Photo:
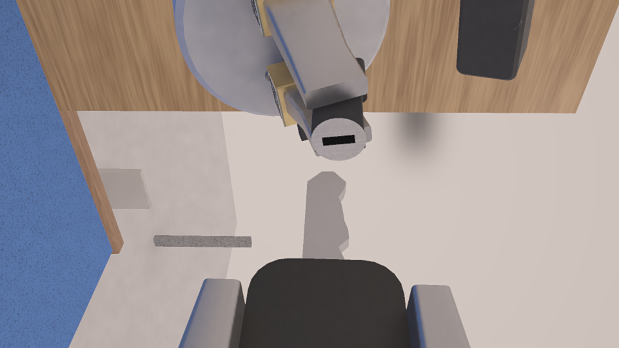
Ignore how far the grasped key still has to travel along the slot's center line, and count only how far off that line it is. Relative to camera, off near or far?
Near

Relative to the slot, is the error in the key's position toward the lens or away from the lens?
Toward the lens

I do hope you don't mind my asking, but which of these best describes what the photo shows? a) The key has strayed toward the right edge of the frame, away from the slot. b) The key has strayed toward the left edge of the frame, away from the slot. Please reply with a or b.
b

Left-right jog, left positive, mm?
-2 mm

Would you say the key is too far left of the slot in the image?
Yes

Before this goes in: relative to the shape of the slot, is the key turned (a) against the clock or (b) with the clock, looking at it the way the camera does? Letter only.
b

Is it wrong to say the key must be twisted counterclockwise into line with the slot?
No
